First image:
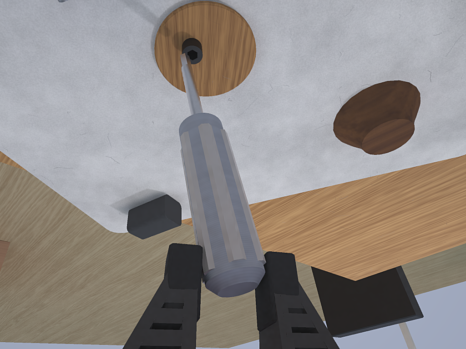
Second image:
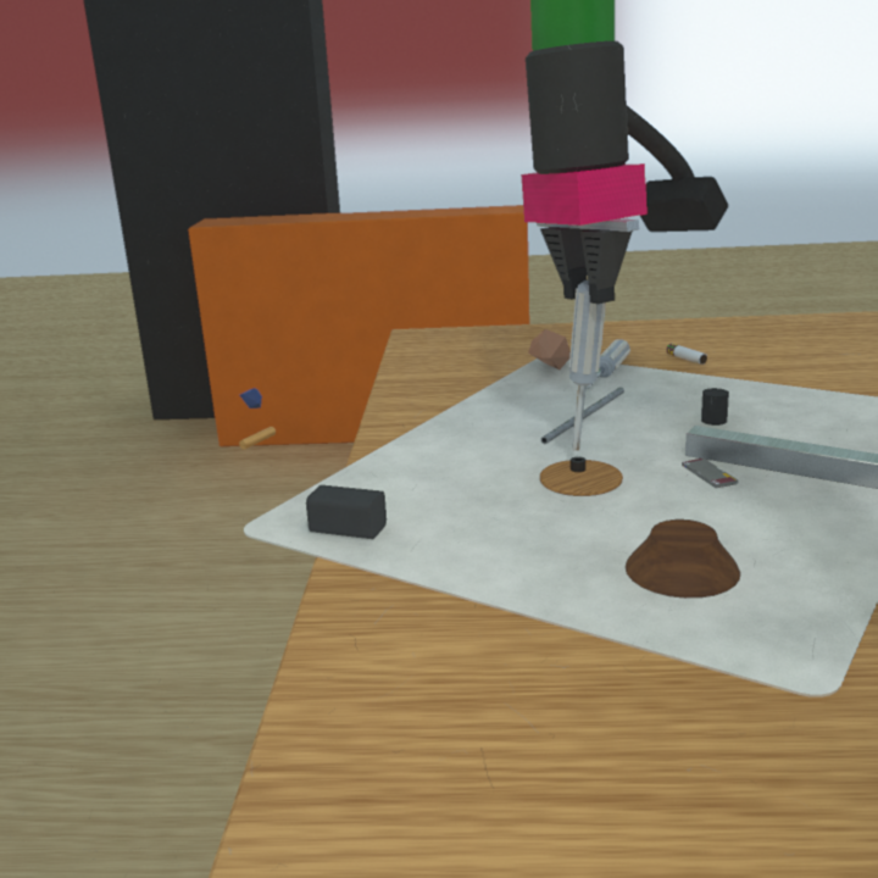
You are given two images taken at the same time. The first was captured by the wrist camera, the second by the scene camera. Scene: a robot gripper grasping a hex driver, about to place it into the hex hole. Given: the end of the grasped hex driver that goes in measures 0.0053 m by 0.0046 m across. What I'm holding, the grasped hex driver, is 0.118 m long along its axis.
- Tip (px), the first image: [184, 57]
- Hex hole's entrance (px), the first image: [192, 55]
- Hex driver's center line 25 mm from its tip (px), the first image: [191, 88]
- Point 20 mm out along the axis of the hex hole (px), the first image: [193, 78]
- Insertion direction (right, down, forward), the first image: [-0.11, -0.80, 0.59]
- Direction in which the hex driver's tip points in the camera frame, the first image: [-0.22, -0.78, 0.58]
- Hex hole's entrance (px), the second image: [578, 459]
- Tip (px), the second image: [575, 449]
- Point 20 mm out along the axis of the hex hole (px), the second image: [578, 432]
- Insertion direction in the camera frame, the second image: [0.05, 0.93, 0.37]
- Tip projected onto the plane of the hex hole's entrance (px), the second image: [575, 457]
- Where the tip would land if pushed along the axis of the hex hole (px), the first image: [183, 51]
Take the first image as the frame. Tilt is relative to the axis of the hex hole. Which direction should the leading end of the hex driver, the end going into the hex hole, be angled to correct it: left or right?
right
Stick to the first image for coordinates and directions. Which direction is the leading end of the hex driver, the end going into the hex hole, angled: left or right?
left
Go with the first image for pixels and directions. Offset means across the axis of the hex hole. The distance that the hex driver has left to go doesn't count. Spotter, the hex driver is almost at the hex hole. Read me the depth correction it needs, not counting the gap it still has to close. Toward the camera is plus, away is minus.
-2.1 mm
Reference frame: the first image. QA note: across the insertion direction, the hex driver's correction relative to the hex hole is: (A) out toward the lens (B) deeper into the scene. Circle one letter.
B
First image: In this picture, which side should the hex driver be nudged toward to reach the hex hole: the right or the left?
It should be nudged toward the right.
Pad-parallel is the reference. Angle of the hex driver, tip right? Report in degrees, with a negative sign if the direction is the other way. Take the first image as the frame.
-11
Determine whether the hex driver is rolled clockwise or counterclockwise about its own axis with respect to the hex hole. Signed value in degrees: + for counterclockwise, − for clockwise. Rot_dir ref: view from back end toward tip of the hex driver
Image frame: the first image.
-9
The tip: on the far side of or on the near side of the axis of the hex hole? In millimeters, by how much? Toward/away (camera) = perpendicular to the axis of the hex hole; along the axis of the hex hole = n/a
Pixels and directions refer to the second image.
4.5 mm to the far side
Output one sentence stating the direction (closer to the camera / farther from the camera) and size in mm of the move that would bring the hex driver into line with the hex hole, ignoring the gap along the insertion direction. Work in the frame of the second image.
Move it 4.5 mm closer to the camera.
